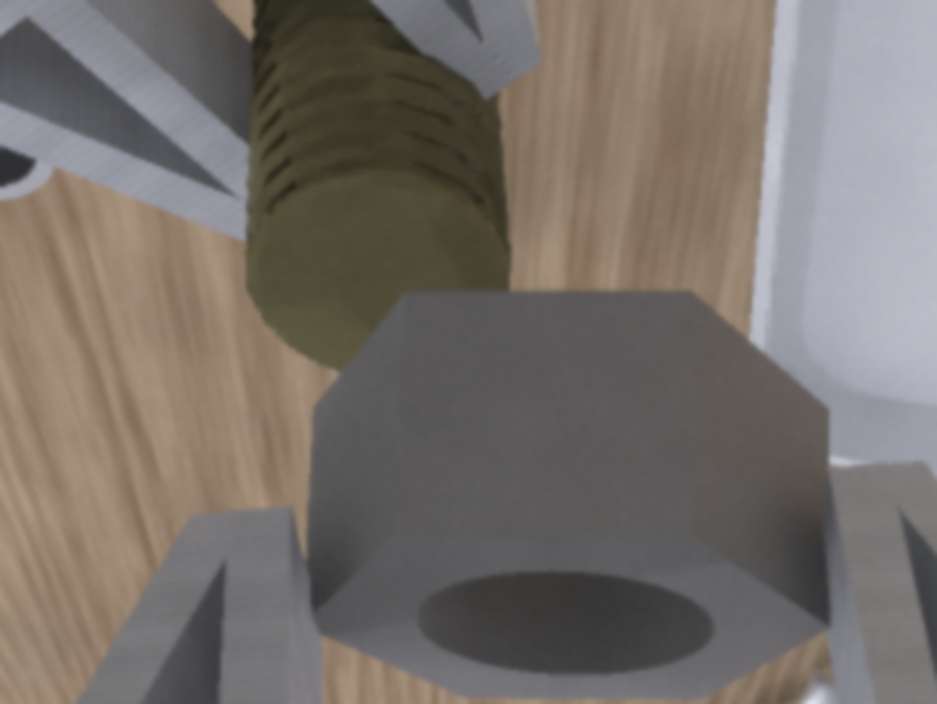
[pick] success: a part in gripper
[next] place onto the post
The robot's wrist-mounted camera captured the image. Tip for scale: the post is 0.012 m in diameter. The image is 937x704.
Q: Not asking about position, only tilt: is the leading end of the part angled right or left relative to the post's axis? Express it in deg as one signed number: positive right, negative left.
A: 5
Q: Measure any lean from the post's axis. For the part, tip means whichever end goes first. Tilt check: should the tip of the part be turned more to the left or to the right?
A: left
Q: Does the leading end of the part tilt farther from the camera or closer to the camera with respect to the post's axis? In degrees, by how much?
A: Closer, 20 degrees
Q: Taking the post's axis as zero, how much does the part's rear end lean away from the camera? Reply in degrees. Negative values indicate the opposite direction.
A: 20
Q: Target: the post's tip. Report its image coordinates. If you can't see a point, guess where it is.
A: [380, 287]
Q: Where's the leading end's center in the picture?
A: [571, 401]
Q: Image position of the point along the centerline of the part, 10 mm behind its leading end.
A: [566, 622]
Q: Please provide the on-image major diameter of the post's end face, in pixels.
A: 261 px
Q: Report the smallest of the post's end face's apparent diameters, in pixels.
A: 202 px
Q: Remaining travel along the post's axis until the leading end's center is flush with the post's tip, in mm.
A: 7.9 mm
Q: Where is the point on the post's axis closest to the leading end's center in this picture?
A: [384, 413]
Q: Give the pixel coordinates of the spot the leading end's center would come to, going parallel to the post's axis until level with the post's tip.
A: [559, 276]
